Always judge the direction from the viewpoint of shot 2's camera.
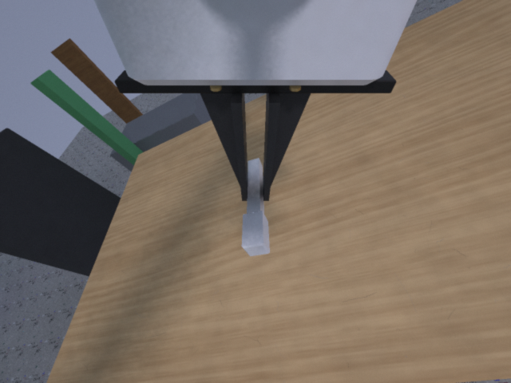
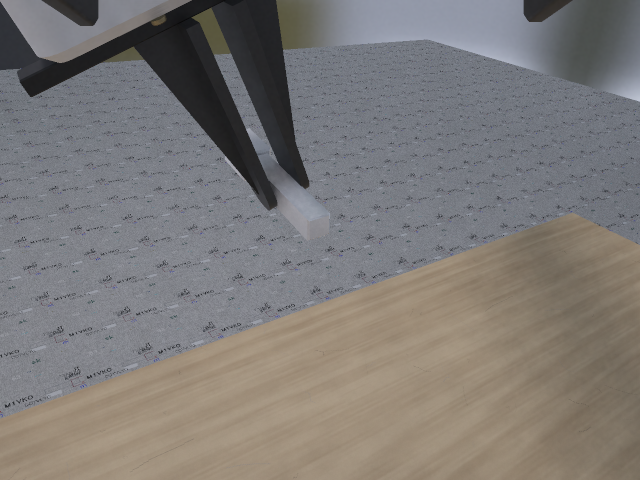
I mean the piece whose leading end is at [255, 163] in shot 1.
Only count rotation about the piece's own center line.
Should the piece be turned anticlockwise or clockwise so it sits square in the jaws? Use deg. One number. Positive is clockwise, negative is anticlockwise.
-18.8
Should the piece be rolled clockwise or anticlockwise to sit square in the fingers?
Anticlockwise
